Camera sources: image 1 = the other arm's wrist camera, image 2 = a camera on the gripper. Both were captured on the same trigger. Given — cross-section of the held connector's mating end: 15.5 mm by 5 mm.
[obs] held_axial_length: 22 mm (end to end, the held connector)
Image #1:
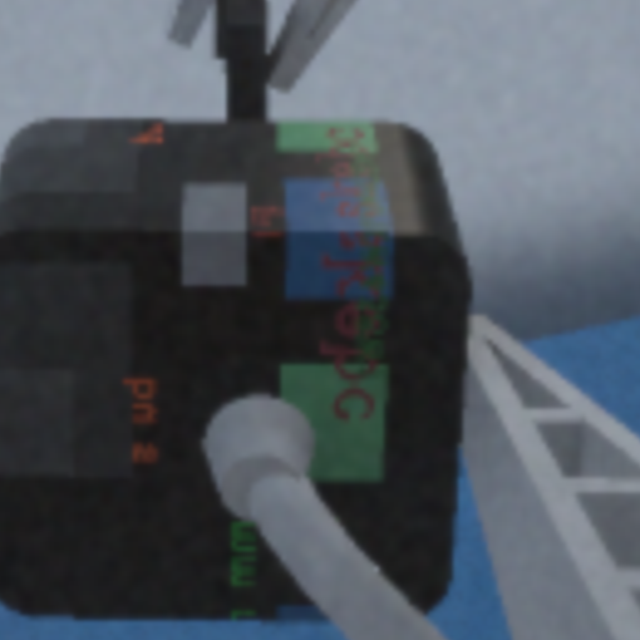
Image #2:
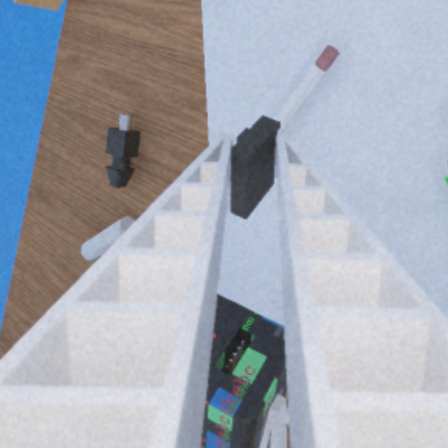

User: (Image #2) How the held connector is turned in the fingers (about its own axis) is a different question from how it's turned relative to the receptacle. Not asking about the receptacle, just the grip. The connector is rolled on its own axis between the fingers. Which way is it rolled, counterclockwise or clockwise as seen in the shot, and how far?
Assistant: Clockwise, 29.4°
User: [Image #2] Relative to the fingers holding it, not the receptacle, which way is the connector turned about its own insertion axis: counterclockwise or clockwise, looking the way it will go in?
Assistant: Clockwise
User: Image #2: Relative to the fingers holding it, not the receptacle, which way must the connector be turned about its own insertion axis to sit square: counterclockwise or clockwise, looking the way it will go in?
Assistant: Counterclockwise
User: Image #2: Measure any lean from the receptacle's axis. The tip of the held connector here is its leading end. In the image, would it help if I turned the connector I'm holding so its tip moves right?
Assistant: No
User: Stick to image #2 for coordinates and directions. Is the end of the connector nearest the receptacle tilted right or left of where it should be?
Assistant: right
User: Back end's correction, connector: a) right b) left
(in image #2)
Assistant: a
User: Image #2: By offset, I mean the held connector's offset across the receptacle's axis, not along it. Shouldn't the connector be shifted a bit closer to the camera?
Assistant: Yes
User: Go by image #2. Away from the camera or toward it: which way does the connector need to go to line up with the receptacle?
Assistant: toward
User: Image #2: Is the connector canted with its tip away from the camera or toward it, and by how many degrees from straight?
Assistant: Tip away from the camera, 7.7°
